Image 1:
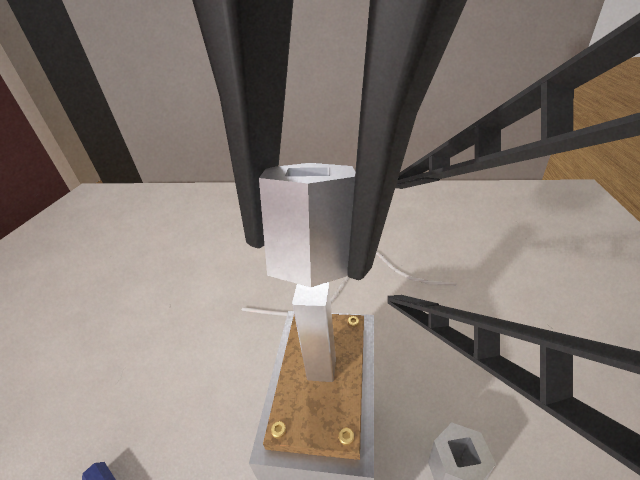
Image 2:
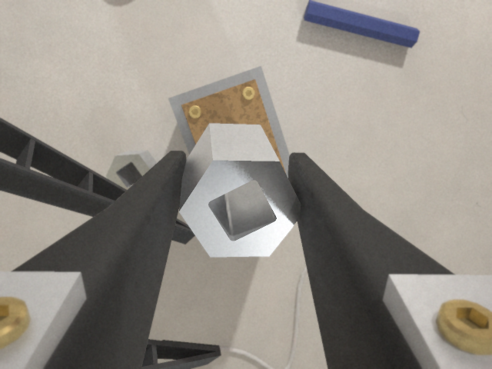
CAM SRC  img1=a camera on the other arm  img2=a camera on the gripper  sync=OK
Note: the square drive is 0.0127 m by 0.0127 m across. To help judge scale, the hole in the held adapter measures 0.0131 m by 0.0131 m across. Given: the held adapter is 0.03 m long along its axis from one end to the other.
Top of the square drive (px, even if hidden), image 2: x=246, y=173
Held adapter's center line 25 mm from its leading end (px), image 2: x=241, y=202
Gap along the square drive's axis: 21.7 mm
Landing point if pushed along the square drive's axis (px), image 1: x=317, y=308
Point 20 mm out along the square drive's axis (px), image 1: x=305, y=252
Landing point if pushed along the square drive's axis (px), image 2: x=231, y=157

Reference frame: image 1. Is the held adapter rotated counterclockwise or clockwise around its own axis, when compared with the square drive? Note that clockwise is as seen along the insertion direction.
Counterclockwise

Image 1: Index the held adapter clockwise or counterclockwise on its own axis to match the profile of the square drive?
Clockwise
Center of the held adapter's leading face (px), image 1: x=311, y=263
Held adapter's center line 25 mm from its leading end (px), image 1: x=309, y=188

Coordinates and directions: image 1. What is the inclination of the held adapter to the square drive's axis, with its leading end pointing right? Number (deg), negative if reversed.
-5.3

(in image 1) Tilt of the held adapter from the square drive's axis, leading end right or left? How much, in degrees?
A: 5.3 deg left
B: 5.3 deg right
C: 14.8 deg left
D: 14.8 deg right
A

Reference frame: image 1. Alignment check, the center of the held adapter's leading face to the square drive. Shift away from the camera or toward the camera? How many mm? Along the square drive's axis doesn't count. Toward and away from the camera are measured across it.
Away, 8.4 mm

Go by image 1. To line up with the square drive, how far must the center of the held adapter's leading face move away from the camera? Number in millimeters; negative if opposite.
8.4

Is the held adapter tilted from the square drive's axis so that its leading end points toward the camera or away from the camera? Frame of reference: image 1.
Toward

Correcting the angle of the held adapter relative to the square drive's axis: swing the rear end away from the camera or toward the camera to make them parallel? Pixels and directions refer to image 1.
Toward
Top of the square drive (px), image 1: x=311, y=292
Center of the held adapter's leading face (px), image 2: x=232, y=164
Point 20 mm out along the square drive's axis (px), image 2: x=250, y=183
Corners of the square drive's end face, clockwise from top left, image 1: x=297, y=280, x=329, y=281, x=325, y=306, x=291, y=304

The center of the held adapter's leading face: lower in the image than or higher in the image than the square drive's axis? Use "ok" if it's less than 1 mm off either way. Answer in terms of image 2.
Higher

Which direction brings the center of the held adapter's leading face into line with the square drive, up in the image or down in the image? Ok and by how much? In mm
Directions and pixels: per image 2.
Down, 6.2 mm
